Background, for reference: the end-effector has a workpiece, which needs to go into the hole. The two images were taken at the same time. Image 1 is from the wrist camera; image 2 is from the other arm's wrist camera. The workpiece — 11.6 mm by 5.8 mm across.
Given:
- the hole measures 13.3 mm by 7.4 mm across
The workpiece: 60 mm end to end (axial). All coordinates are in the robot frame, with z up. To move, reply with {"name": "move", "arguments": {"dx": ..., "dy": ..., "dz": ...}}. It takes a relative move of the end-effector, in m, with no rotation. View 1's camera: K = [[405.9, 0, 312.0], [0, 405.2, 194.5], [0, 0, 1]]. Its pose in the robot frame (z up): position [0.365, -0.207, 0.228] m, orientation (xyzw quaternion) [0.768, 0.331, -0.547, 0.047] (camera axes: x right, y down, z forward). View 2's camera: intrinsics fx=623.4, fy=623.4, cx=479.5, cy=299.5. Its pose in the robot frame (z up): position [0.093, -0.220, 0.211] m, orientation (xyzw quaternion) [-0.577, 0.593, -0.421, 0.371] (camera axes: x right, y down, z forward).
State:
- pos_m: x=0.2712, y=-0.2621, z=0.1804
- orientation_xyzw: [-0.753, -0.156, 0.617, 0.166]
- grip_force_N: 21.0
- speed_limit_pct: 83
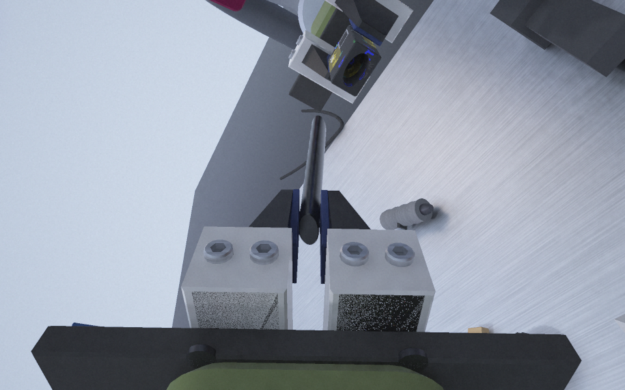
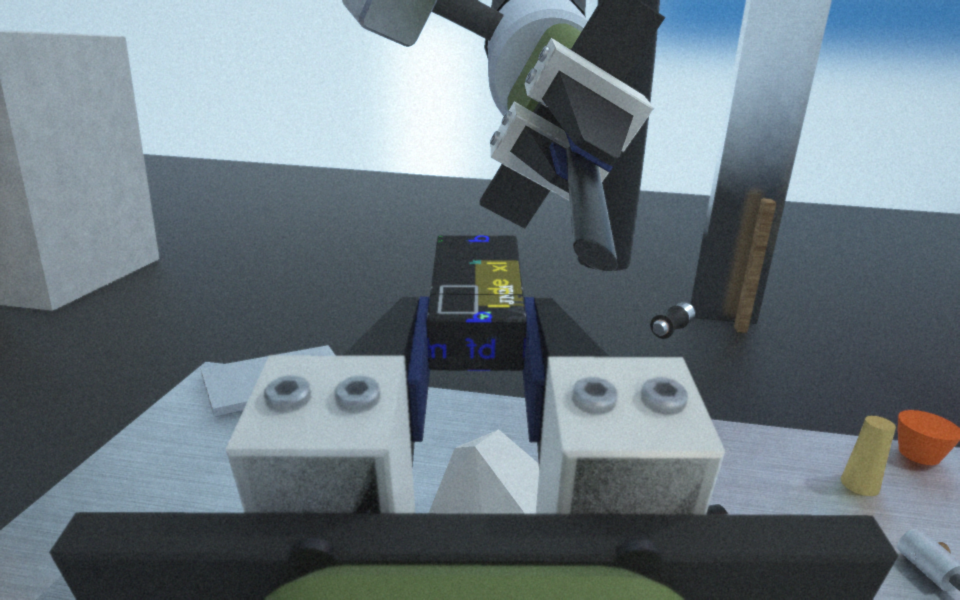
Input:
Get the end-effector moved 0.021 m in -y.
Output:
{"name": "move", "arguments": {"dx": 0.0000, "dy": -0.0210, "dz": 0.0000}}
